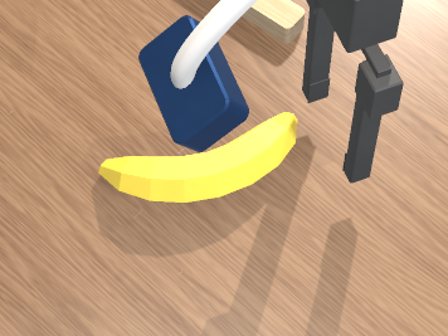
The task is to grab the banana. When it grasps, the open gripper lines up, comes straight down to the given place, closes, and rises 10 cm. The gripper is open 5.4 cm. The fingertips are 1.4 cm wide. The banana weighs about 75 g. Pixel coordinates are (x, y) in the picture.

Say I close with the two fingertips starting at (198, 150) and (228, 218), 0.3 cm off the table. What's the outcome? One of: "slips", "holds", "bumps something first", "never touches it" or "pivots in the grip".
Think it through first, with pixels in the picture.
Way in: clear.
The fingers overlap it by 2.6 cm from their tips.
Width at the pads: 3.4 cm
Once gripped, the pads press on it about 5° from head-on.
Weight: about 75 g
Center of mass: (208, 166), 0.7 cm horizontally from the middle of where it's gripped
The pads can hold that.
Answer: holds
